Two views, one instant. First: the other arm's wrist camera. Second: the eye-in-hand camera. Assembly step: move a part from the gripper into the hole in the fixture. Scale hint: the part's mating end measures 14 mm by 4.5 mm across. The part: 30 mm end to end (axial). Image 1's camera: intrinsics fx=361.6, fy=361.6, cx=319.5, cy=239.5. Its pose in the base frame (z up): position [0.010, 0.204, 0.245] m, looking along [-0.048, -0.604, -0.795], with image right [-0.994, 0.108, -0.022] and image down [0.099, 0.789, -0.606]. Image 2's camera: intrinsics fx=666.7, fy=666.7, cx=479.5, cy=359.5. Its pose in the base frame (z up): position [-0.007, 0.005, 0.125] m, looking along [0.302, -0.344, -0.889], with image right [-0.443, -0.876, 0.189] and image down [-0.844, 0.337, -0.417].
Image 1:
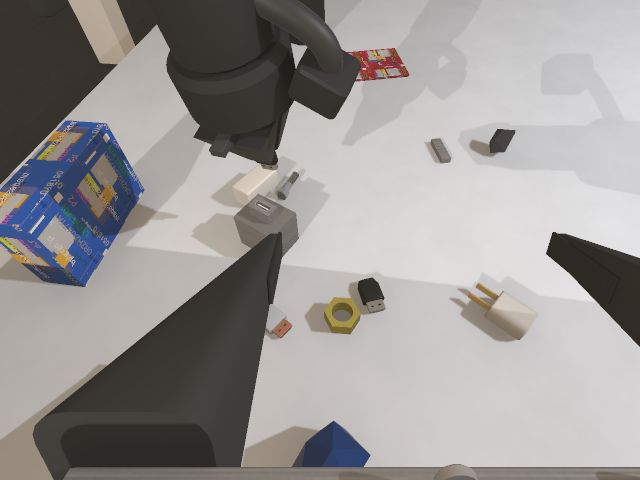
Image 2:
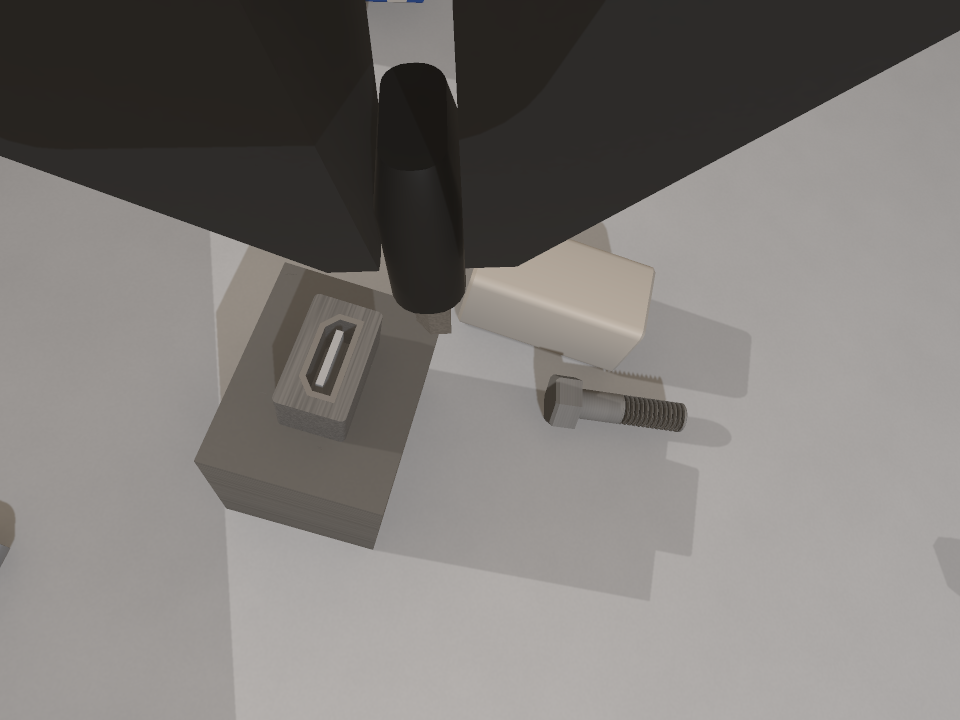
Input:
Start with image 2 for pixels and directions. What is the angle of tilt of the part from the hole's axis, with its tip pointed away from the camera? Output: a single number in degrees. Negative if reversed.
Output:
-1
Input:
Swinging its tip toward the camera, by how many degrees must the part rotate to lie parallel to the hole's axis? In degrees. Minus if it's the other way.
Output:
-1
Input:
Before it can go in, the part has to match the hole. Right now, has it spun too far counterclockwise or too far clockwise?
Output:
counterclockwise
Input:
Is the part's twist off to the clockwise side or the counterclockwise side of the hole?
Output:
counterclockwise
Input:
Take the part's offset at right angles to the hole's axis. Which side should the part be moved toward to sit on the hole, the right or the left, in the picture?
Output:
left
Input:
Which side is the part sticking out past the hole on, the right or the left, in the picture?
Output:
right
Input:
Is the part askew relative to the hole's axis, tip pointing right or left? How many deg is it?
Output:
Right, 11°
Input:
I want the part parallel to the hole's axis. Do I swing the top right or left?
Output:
Right
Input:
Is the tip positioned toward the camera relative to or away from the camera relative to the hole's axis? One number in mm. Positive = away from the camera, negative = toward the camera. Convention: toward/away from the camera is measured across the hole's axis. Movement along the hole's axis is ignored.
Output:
-3.9
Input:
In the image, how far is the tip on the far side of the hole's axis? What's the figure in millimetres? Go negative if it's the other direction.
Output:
-3.9
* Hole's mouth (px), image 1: (262, 206)
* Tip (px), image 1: (269, 167)
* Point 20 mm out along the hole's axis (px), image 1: (259, 189)
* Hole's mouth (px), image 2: (329, 355)
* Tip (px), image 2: (433, 289)
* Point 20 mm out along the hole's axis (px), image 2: (328, 298)
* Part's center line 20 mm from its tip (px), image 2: (421, 188)
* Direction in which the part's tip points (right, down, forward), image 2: [0.00, 0.45, 0.89]
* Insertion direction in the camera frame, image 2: [-0.19, 0.42, 0.89]
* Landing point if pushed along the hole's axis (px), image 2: (410, 383)
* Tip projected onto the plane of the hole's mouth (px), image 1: (274, 196)
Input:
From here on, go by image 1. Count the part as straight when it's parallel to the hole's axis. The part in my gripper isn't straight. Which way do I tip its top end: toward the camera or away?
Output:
Away from the camera.
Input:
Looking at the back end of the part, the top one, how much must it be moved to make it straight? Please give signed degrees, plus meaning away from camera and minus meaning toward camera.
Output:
+8°
